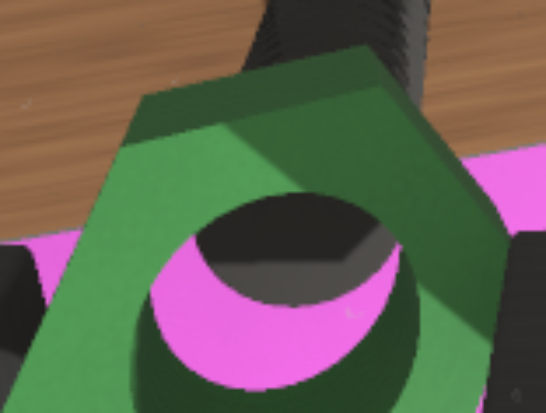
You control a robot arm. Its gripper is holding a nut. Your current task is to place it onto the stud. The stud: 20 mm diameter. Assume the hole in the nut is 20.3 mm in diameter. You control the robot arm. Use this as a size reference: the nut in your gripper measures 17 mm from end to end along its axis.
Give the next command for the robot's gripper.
Swing the nut's rear end 5° left and 16° farther from the camera, pivoting on its leading end. Move the nut 0.8 mm right. Then slide it straight on.
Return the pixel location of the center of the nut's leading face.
(279, 259)
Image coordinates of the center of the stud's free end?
(300, 212)
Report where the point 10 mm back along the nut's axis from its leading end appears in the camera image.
(279, 304)
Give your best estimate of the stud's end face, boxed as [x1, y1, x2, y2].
[196, 117, 401, 305]
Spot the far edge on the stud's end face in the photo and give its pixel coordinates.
(277, 304)
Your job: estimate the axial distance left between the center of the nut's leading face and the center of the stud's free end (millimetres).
7.2
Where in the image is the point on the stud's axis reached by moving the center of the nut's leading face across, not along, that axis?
(288, 261)
